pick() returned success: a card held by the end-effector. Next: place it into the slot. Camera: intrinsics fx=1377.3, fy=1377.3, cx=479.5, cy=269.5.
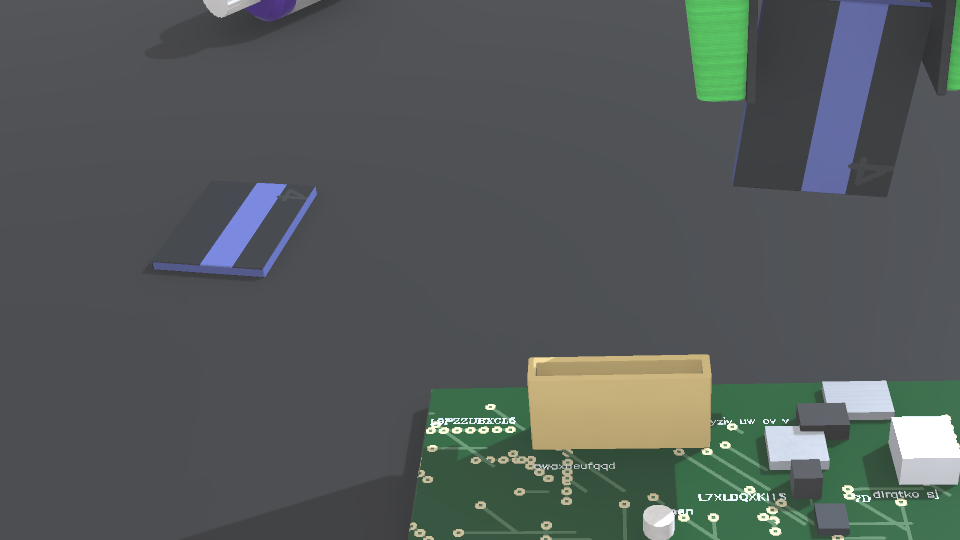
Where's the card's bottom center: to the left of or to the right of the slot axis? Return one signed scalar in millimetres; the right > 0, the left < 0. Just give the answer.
28.4
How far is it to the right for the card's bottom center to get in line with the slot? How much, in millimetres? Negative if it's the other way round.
-28.4
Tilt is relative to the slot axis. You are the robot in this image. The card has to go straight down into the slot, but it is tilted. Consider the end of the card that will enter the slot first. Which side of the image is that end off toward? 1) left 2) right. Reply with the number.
1
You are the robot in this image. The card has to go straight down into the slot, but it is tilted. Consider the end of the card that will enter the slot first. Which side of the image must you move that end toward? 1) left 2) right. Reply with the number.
2
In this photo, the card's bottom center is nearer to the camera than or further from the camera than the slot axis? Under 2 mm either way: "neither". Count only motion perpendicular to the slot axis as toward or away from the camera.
Further
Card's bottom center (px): [808, 189]
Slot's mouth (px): [618, 367]
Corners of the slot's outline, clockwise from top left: [536, 362], [701, 359], [702, 373], [535, 376]
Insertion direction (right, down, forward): [0.08, 0.83, 0.56]
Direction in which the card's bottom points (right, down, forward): [-0.04, 0.82, 0.57]
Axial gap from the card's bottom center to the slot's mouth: 17.2 mm
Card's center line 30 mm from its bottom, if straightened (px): [820, 11]
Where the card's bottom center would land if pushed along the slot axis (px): [802, 279]
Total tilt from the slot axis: 7°
